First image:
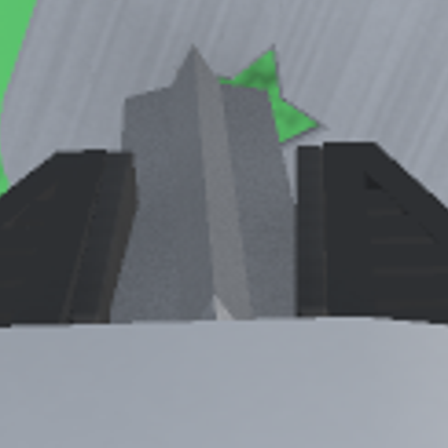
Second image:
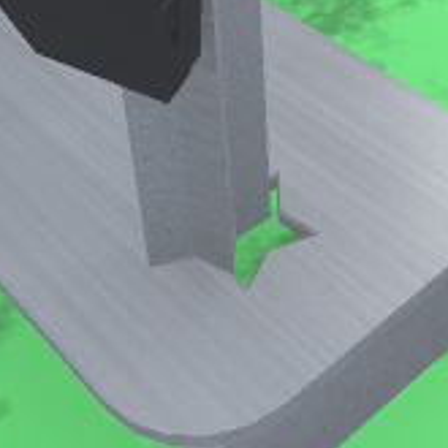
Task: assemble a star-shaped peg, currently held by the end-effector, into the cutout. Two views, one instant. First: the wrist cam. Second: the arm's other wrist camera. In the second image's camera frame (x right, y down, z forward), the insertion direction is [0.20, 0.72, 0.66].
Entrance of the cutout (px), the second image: (239, 225)
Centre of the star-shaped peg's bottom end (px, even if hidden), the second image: (201, 231)
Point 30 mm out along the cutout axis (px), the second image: (196, 31)
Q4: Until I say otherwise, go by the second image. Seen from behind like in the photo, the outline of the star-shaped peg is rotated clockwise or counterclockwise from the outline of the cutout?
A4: counterclockwise
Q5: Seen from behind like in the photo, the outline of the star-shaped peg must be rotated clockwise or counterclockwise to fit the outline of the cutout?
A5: clockwise
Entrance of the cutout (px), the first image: (242, 122)
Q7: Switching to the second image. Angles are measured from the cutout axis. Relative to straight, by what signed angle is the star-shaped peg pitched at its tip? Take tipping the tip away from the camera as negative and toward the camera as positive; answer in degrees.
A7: +2°
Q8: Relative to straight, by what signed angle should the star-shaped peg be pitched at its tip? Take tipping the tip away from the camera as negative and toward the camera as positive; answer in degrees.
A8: -2°
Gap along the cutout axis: 3.3 mm
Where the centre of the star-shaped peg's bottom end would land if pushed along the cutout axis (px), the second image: (206, 250)
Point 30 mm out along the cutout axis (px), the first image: (229, 209)
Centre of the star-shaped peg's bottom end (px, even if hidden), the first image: (197, 114)
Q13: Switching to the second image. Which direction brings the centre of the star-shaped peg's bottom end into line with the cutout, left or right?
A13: Right
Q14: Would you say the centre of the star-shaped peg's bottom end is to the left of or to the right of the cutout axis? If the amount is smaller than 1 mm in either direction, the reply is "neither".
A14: Left
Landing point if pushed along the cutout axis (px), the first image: (199, 106)
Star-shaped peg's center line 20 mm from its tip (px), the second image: (187, 97)
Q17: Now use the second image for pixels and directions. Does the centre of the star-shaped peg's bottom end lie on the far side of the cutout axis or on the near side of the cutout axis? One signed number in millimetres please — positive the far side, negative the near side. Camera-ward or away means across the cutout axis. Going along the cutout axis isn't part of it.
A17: -2.5
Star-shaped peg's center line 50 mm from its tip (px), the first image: (214, 314)
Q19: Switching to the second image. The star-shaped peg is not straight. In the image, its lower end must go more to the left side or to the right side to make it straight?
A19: right
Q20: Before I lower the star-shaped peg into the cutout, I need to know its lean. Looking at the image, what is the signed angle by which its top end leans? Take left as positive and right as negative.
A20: -6°
